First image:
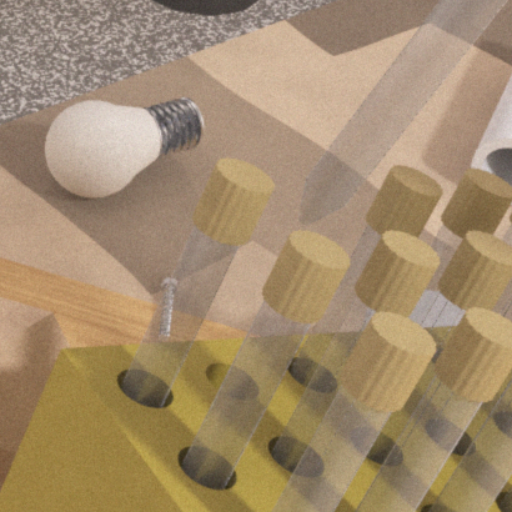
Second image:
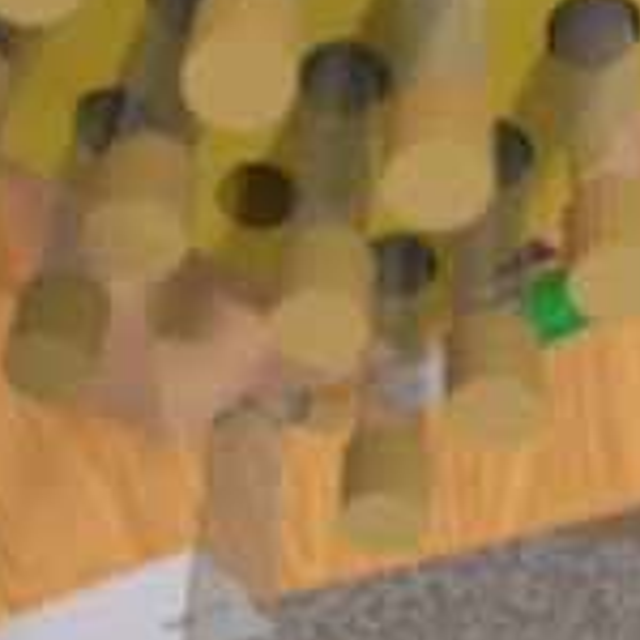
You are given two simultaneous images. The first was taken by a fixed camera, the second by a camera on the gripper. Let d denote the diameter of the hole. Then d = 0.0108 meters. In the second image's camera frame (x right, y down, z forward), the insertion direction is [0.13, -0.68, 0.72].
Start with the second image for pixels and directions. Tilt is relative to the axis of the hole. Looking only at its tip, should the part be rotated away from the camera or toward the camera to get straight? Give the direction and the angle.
Toward the camera, 11°
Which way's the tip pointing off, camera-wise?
Away from the camera.
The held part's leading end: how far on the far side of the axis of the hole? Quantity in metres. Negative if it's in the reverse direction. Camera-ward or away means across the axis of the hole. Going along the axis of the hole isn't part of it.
0.0010
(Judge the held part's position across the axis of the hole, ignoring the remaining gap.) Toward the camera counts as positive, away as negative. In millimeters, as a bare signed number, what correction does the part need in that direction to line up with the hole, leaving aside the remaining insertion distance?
1.0
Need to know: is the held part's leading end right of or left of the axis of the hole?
right
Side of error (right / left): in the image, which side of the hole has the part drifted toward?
Right
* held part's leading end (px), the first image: (302, 221)
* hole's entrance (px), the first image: (232, 381)
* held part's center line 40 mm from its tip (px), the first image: (441, 41)
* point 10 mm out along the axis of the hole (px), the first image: (253, 339)
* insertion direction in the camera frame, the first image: [-0.34, 0.81, 0.48]
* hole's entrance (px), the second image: (258, 196)
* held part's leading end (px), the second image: (249, 401)
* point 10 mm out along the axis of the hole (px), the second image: (250, 245)
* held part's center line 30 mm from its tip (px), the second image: (233, 573)
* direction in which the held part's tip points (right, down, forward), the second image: [0.09, -0.54, 0.84]
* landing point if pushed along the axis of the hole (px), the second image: (275, 205)
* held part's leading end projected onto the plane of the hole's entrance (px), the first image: (222, 382)
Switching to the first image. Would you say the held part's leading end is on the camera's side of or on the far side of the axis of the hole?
camera's side
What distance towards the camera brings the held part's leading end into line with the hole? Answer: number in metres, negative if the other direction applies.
-0.0020
